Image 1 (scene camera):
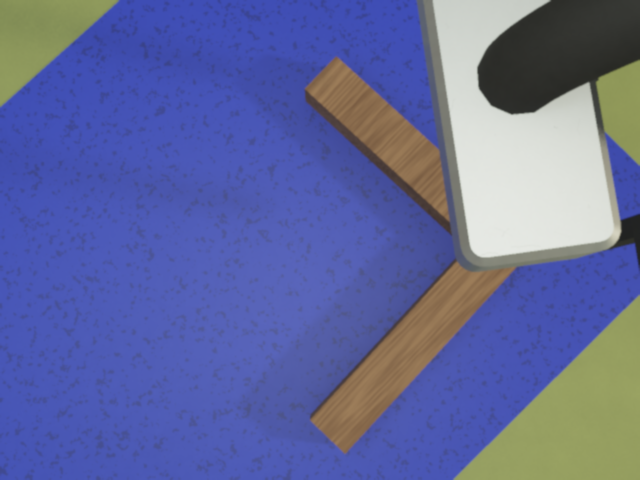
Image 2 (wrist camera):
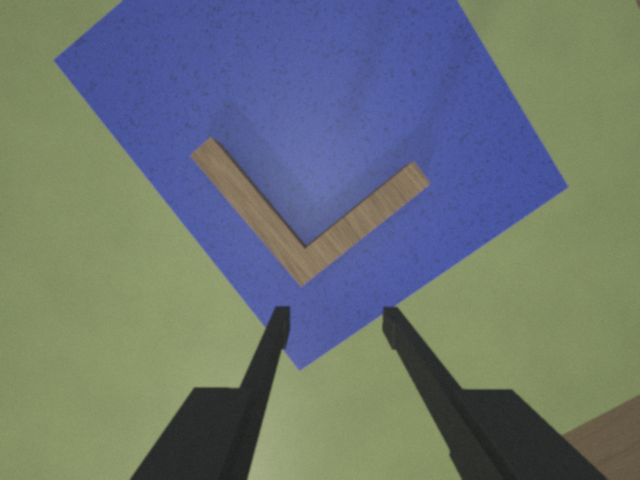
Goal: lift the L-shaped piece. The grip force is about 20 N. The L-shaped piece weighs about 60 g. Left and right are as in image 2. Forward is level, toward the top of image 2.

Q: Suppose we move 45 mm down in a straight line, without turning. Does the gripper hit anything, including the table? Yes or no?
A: No
